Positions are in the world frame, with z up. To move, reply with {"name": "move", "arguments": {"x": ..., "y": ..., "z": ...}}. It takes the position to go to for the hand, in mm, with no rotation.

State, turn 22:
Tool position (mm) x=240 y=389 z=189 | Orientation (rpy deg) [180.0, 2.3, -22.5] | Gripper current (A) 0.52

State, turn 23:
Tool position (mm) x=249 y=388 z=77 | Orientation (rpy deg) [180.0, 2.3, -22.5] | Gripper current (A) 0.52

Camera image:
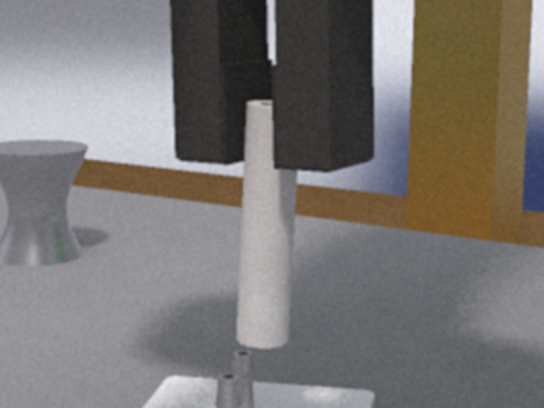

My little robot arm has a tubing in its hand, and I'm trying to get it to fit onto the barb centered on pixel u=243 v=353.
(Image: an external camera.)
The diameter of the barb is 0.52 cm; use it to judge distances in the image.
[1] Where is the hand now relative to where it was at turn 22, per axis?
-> x=9 y=-1 z=-112
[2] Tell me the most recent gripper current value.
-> 0.52 A
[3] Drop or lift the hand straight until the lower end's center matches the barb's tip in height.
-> {"name": "move", "arguments": {"x": 249, "y": 388, "z": 71}}
